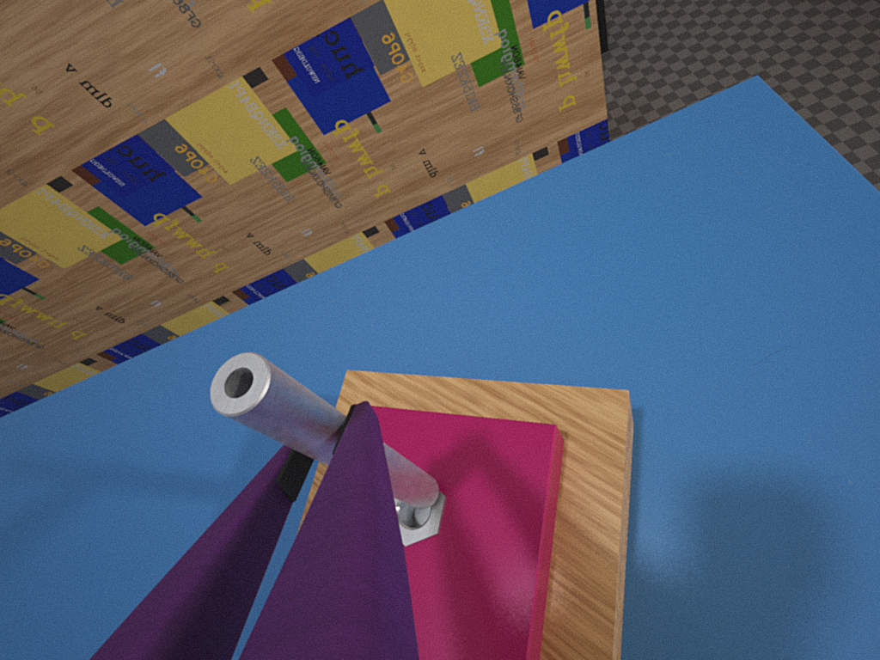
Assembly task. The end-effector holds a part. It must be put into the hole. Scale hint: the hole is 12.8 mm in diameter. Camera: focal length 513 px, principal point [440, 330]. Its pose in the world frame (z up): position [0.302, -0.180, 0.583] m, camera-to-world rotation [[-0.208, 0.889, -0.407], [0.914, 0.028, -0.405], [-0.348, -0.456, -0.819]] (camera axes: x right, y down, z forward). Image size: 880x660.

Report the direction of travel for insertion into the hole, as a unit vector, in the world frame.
[0.00, 0.00, -1.00]
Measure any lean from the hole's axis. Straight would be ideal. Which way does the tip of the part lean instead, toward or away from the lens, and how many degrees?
Away from the lens, 4.9°
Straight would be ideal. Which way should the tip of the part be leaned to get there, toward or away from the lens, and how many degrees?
Toward the lens, 4.9°
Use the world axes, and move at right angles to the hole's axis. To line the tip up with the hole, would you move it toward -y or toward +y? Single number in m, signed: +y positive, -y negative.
-0.0033
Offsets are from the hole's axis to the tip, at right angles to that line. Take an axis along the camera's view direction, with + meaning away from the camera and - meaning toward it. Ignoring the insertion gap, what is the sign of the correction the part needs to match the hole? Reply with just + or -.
+
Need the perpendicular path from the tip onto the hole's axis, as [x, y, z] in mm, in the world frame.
[6.5, -3.3, 0.0]
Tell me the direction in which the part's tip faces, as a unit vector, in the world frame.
[-0.01, -0.09, -1.00]
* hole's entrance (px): [413, 509]
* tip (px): [422, 491]
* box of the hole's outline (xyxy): [397, 491, 429, 527]
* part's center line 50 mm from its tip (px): [370, 460]
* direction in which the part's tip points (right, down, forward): [0.27, 0.45, 0.85]
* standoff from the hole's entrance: 0.0029 m
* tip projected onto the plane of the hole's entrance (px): [425, 492]
